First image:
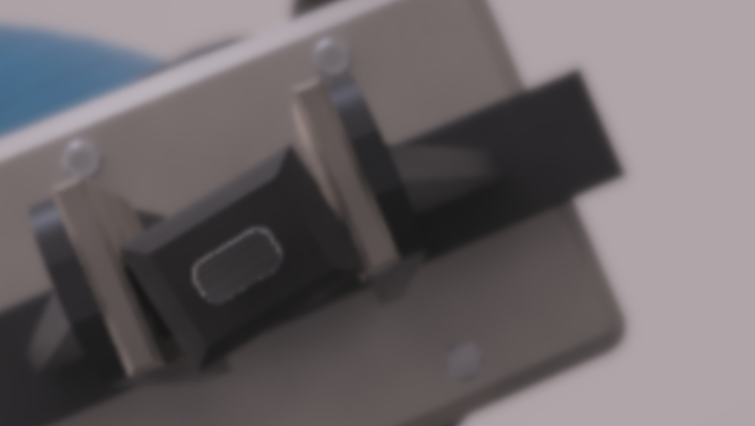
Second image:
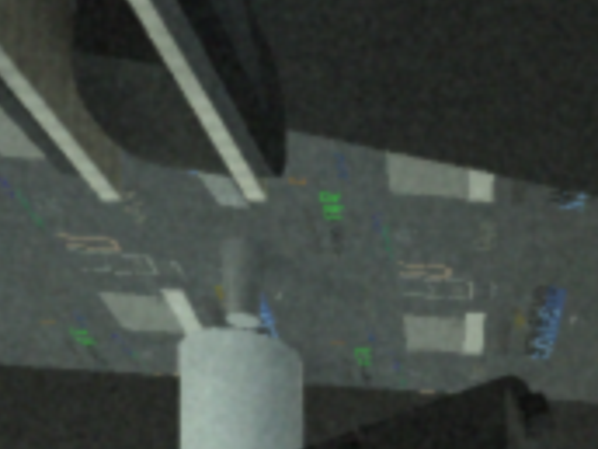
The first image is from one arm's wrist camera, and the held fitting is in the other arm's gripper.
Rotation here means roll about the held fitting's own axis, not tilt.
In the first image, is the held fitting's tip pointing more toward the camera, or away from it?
toward
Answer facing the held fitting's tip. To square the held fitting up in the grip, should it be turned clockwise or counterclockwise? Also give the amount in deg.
clockwise, 9°
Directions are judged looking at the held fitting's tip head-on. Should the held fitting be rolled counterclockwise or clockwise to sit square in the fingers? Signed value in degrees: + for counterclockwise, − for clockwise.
-9
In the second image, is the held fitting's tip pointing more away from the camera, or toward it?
away
